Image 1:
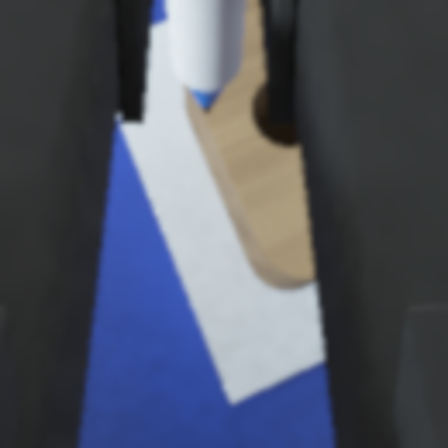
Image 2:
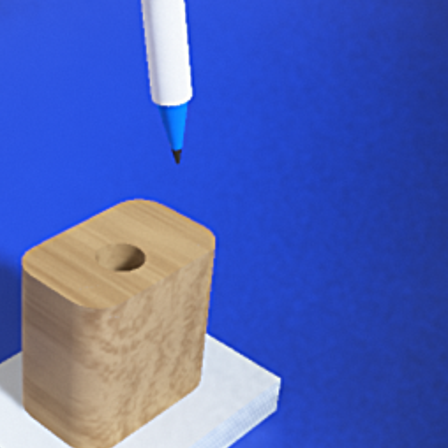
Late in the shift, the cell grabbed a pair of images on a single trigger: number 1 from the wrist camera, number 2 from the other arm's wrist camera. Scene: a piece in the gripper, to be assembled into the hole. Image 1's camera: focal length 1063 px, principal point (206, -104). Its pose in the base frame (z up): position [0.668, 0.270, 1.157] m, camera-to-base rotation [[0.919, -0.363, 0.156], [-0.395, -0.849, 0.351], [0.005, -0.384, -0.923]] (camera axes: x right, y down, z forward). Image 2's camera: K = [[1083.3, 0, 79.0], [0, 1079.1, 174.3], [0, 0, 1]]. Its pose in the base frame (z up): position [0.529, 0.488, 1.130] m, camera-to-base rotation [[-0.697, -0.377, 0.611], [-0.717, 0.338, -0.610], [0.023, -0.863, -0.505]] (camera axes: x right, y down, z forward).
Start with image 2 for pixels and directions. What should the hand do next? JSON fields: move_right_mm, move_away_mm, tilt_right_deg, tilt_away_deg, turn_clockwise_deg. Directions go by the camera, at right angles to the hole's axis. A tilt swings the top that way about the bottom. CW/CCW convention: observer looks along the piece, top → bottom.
{"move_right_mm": -13.7, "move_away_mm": 10.9, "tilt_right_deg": 8, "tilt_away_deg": 4, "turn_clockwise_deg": 0}
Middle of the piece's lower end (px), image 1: (206, 110)
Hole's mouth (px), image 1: (288, 110)
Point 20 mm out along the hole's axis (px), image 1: (297, 87)
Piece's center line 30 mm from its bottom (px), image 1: (206, 27)
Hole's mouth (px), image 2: (120, 257)
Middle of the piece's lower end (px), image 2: (177, 163)
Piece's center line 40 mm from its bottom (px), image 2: (164, 23)
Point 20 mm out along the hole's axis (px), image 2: (123, 197)
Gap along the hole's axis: 38.0 mm
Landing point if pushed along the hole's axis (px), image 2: (168, 282)
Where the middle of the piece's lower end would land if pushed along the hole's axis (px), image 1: (205, 150)
